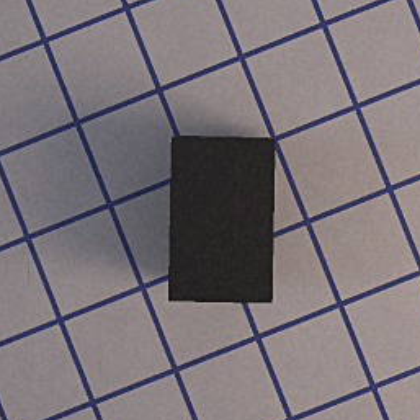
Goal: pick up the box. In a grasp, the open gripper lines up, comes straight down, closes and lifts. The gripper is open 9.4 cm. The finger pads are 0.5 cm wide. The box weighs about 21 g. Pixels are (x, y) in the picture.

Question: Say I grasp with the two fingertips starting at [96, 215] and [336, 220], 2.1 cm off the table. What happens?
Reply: It's held firmly, and lifts cleanly.
